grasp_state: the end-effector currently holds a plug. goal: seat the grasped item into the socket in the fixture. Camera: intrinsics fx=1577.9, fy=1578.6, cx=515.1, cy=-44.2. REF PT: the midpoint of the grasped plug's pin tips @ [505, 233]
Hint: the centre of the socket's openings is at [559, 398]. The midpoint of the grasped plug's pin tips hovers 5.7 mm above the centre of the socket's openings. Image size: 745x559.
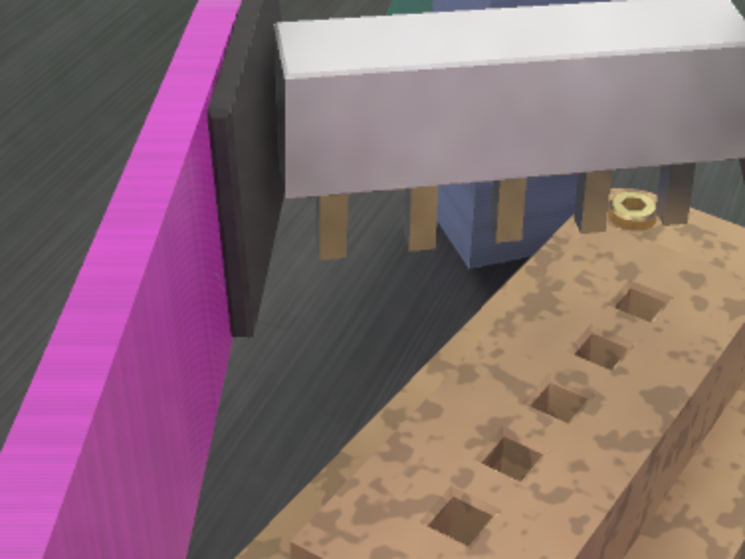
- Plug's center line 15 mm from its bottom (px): [515, 94]
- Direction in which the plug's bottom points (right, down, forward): [-0.06, 0.89, 0.45]
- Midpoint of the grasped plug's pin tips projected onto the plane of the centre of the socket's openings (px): [501, 283]

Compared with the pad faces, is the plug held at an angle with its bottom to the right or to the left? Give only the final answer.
Left

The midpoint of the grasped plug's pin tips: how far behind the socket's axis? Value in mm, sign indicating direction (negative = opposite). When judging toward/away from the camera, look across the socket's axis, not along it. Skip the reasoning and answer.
14.8

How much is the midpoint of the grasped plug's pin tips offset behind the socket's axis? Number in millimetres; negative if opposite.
14.8

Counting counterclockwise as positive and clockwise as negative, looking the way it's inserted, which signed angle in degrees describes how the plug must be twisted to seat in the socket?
47°

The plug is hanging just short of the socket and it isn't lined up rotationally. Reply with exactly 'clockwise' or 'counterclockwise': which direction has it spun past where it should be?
clockwise

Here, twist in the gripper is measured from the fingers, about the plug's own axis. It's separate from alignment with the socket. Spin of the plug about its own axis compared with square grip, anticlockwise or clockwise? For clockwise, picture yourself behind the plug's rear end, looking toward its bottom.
Anticlockwise

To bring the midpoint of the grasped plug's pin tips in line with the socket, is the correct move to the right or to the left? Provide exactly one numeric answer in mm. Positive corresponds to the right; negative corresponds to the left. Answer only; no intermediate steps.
6.2

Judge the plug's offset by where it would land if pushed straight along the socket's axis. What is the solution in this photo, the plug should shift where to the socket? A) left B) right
B
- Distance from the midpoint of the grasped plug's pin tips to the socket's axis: 16.0 mm
